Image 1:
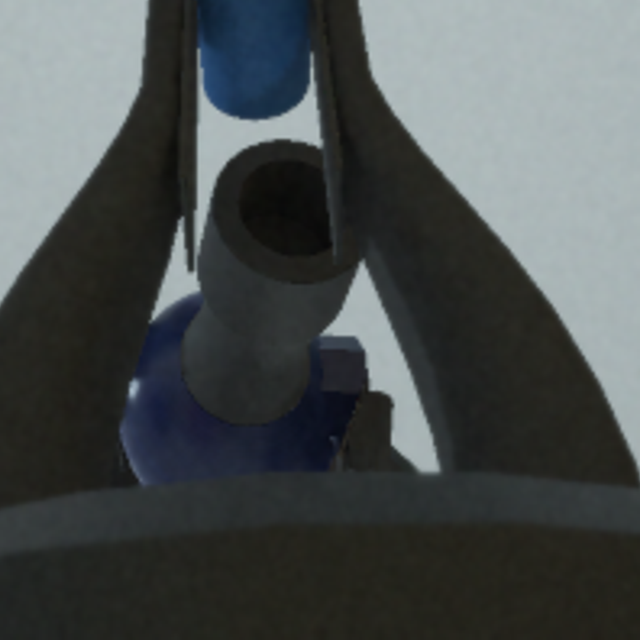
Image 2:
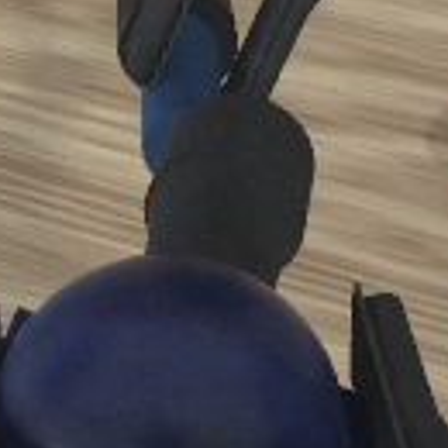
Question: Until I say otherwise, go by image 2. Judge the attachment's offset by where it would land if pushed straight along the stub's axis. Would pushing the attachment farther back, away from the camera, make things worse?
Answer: No
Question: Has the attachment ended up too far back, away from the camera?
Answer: No
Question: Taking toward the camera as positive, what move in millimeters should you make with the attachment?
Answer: -4.5 mm
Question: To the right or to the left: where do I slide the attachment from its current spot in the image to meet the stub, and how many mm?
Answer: To the left, 6.6 mm
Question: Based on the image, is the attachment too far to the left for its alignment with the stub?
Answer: No
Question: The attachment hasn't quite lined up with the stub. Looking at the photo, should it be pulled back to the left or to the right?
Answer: It should be pulled back to the left.
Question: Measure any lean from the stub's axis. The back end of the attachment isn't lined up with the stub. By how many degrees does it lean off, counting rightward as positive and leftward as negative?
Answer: -12.1°
